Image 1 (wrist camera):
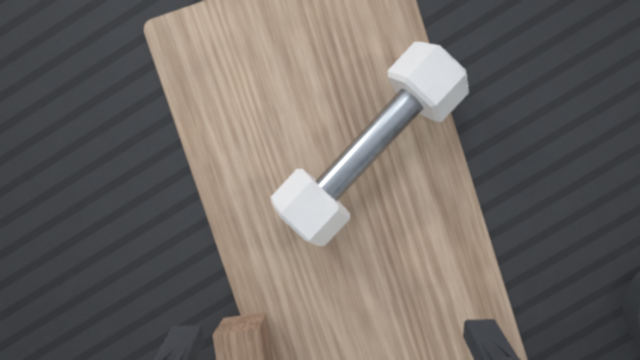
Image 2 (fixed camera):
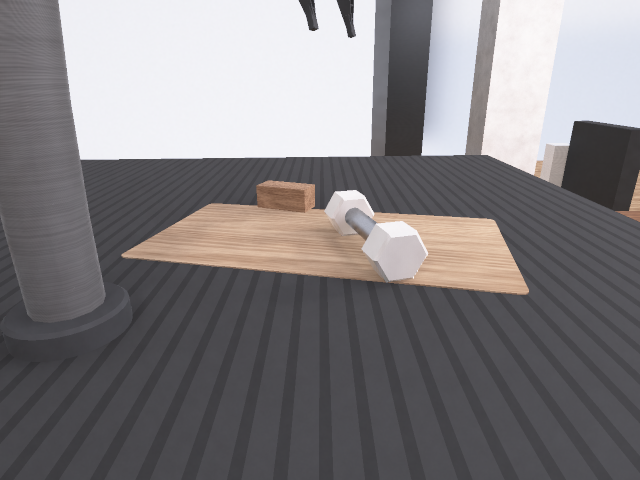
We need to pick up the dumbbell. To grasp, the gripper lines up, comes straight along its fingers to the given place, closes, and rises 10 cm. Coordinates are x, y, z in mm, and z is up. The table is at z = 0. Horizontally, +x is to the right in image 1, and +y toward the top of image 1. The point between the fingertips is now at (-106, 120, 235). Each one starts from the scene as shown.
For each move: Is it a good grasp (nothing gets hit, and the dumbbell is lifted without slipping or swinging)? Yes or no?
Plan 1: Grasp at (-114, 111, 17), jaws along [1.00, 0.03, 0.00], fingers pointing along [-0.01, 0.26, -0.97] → No
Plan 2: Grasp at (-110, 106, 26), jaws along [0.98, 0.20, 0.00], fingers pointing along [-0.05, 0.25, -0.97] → No
